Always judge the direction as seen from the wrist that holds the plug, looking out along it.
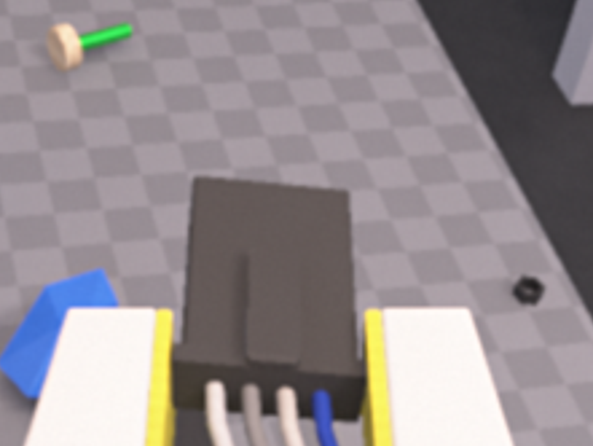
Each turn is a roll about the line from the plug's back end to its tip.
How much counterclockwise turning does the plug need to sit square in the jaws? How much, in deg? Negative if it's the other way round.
7.0
